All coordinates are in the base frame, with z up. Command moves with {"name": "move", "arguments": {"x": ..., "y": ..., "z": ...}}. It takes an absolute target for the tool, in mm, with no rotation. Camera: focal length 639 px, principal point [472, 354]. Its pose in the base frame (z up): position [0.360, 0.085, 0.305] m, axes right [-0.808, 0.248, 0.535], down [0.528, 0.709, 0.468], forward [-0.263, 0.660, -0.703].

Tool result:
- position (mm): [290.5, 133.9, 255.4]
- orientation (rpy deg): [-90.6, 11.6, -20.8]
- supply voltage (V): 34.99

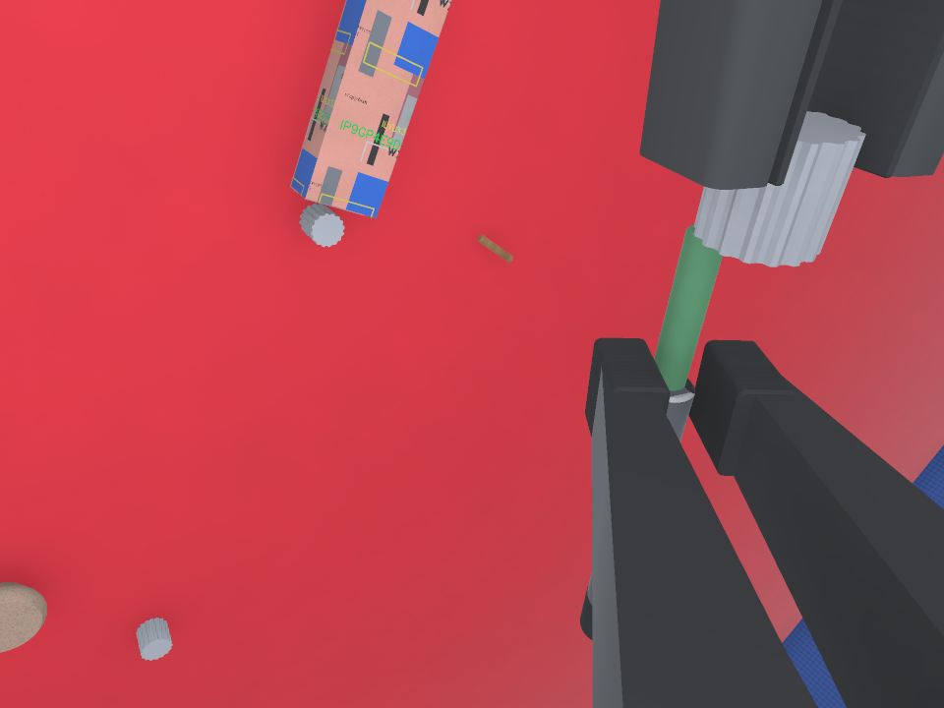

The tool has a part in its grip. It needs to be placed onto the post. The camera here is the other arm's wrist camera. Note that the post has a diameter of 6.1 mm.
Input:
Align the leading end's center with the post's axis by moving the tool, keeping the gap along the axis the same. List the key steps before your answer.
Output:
Now at [290.5, 133.9, 255.4]
Move by [2.6, -1.1, -6.2]
x: 290.5 + 2.6 = 293.1
y: 133.9 - 1.1 = 132.8
z: 255.4 - 6.2 = 249.2
So: {"name": "move", "arguments": {"x": 293.1, "y": 132.8, "z": 249.2}}
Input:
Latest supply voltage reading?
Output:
34.99 V
